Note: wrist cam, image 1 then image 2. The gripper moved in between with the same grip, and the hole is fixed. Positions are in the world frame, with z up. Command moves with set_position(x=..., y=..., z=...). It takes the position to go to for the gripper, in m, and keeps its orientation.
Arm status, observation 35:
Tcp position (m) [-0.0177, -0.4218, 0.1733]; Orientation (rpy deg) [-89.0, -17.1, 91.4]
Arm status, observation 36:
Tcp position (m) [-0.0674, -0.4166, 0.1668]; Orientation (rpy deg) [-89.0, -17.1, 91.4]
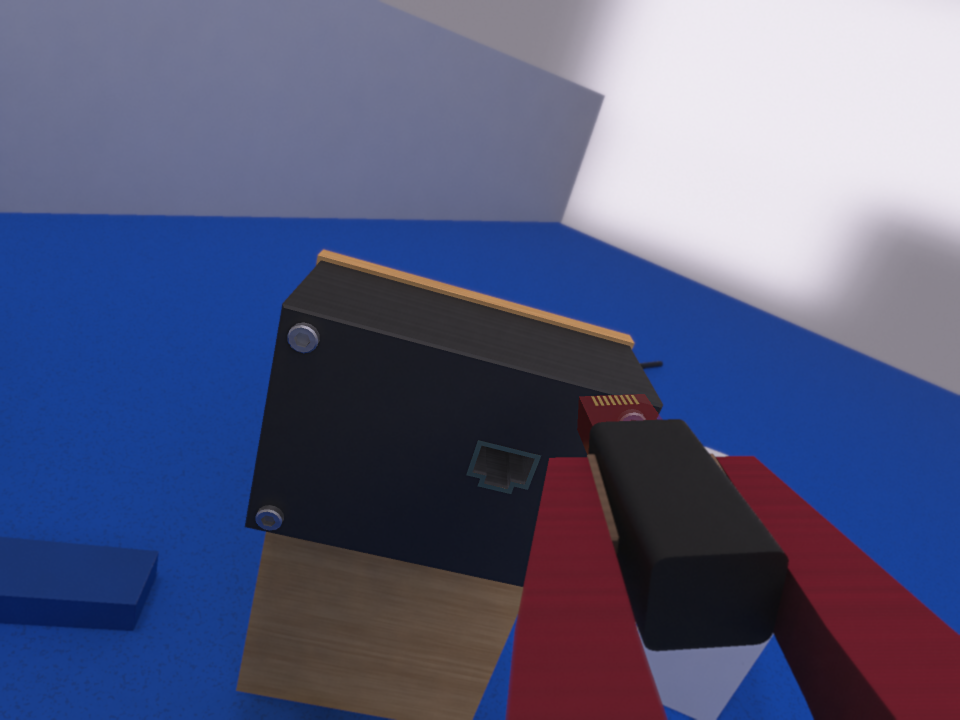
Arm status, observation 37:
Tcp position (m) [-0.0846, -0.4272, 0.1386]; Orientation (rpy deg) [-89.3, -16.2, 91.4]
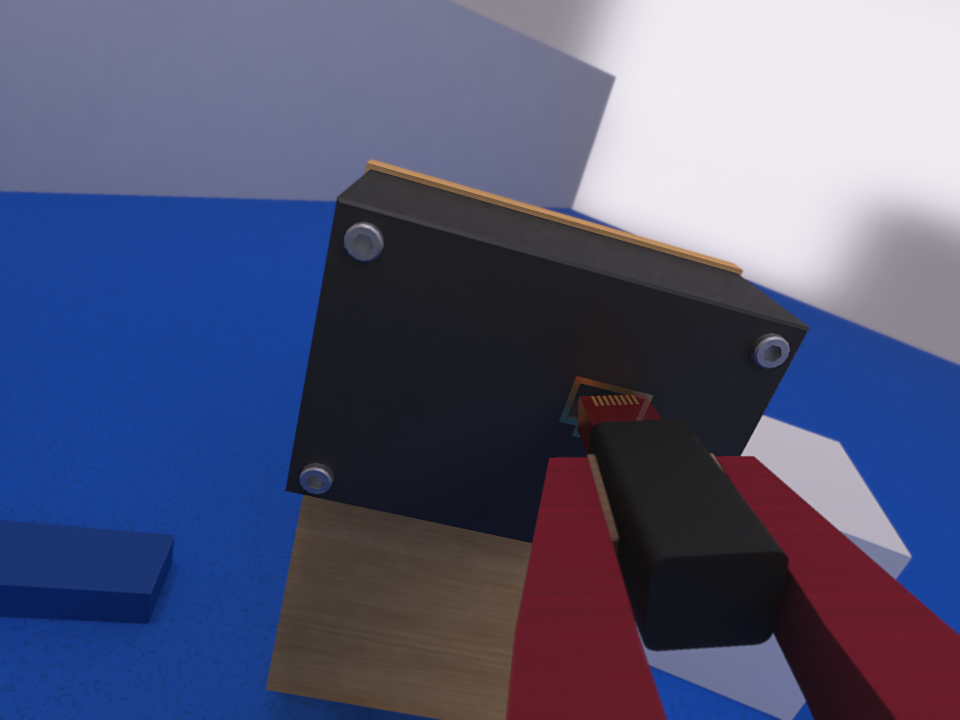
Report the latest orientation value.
[-89.3, -16.2, 91.4]

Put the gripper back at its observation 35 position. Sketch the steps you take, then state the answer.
Now at [-0.0846, -0.4272, 0.1386]
Move by [0.0669, 0.0054, 0.0347]
x: -0.0846 + 0.0669 = -0.0177
y: -0.4272 + 0.0054 = -0.4218
z: 0.1386 + 0.0347 = 0.1733
So: set_position(x=-0.0177, y=-0.4218, z=0.1733)

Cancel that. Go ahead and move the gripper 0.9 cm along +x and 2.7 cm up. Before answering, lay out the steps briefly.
Now at [-0.0846, -0.4272, 0.1386]
Move by [0.0090, 0.0000, 0.0270]
x: -0.0846 + 0.0090 = -0.0756
y: -0.4272 + 0.0000 = -0.4272
z: 0.1386 + 0.0270 = 0.1656
So: set_position(x=-0.0756, y=-0.4272, z=0.1656)
